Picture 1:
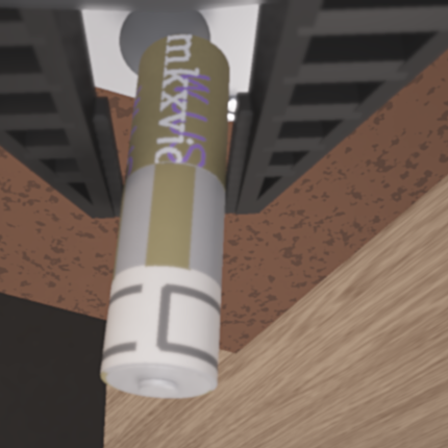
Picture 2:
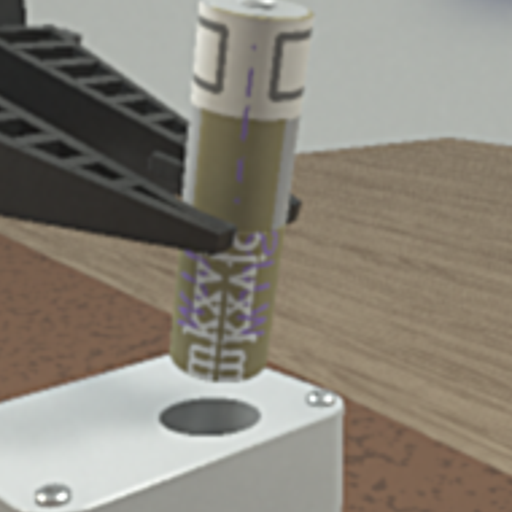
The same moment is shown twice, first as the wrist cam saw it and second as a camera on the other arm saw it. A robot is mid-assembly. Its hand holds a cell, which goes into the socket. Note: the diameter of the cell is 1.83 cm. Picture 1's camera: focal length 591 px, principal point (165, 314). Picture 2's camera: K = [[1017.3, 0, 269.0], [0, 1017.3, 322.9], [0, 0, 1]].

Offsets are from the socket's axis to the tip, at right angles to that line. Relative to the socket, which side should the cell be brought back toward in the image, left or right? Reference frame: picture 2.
Left

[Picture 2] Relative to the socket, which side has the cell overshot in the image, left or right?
Right

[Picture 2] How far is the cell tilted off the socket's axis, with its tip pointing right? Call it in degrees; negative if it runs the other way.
-6.7

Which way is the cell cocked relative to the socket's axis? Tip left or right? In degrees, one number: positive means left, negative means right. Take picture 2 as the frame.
6.7

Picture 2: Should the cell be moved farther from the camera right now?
No

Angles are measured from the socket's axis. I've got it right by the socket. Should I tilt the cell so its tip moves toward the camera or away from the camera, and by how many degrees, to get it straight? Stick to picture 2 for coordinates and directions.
Tip toward the camera, 10.0°

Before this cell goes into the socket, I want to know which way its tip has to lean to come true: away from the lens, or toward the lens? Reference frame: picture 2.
Toward the lens
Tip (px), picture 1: (184, 70)
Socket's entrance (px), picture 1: (165, 43)
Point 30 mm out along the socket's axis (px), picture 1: (166, 137)
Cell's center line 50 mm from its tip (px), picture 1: (165, 297)
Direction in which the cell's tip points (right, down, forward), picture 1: [0.08, -0.92, 0.39]
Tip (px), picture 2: (218, 359)
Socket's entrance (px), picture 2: (209, 416)
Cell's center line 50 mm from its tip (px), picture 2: (247, 97)
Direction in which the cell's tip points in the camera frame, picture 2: [-0.12, 0.88, 0.45]
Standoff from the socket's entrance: 1.00 cm
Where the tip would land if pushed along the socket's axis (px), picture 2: (219, 409)
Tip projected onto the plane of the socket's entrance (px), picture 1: (183, 42)

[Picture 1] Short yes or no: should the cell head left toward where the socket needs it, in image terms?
Yes
